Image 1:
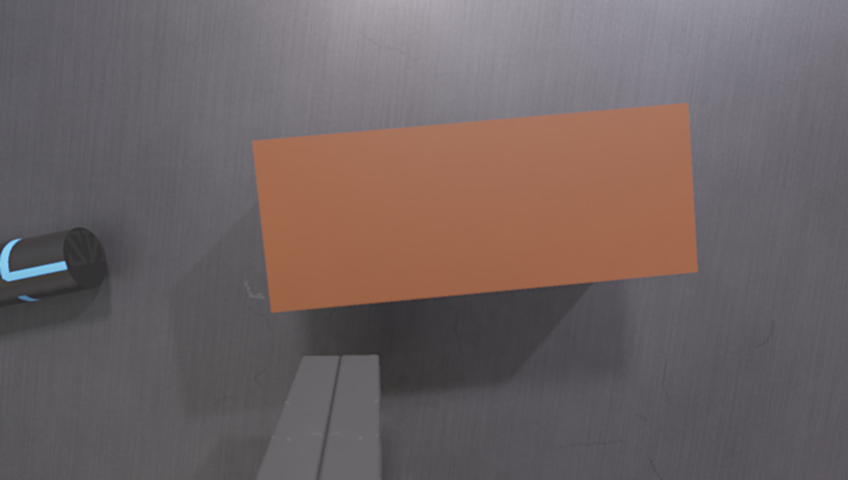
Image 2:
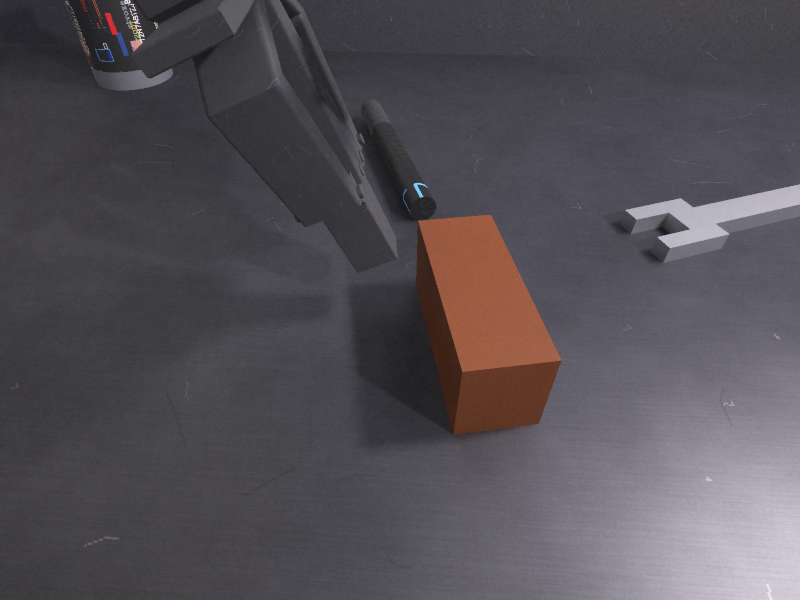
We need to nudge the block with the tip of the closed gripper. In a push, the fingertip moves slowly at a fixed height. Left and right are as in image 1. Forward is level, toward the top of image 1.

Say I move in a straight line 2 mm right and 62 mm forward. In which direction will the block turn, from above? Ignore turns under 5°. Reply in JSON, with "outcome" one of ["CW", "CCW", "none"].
{"outcome": "CW"}

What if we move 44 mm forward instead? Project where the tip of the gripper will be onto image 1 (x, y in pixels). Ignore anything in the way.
[341, 187]

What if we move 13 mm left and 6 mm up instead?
[272, 402]

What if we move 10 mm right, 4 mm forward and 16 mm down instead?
[390, 352]

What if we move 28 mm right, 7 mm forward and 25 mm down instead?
[461, 330]
